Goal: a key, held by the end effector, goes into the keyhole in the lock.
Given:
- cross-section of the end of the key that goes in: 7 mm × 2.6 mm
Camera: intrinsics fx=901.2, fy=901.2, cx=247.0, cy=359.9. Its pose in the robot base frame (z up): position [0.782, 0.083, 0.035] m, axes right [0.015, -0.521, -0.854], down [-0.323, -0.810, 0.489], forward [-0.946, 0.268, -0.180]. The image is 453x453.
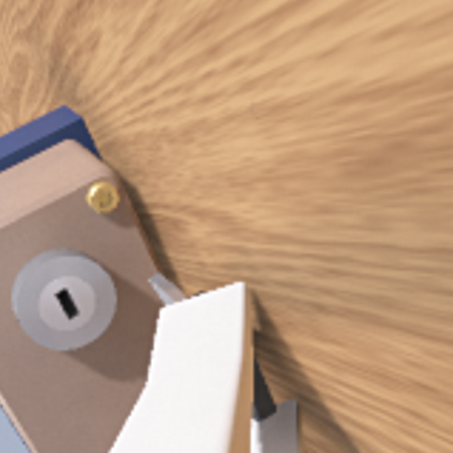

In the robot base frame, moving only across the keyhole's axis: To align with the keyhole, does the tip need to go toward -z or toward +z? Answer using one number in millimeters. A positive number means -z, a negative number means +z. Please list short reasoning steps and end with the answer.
Move to the right ≈ -18.8 mm, along [-0.27, -0.23, -0.93]
Move toward the bottom of the picture ≈ 5.1 mm, along [-0.71, -0.61, 0.36]
z: -18.8 × -0.93 + 5.1 × 0.36 = 19.3 mm
Answer: -19.3
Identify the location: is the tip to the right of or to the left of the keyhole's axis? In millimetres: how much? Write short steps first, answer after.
Tip at [155, 279], keyhole at [67, 303]
Gap along the axis ≈ 6.1 mm
Pushed straight in, it lands at [147, 270]
Its miss has a component of 82.2 px to the right
Scale that way ≈ 4.37 px/mm
Offset = 82.2 / 4.37 = 18.8 mm
Answer: right, 18.8 mm
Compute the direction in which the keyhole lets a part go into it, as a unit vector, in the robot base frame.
[-0.65, 0.76, 0.00]
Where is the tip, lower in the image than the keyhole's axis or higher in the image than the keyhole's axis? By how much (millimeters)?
higher, 5.1 mm
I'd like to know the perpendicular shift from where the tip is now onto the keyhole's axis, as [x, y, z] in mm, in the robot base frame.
[1.5, 1.3, 19.4]
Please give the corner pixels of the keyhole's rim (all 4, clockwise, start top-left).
[54, 293], [66, 287], [80, 313], [68, 320]
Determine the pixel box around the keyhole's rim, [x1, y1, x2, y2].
[54, 287, 80, 320]
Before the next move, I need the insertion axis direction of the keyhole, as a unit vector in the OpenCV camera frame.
[-0.40, -0.40, 0.82]
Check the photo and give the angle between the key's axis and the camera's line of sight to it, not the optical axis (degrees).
28°
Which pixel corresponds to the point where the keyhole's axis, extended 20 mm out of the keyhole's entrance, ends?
[91, 338]
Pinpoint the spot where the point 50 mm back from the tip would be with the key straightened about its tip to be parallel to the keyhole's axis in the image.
[246, 372]
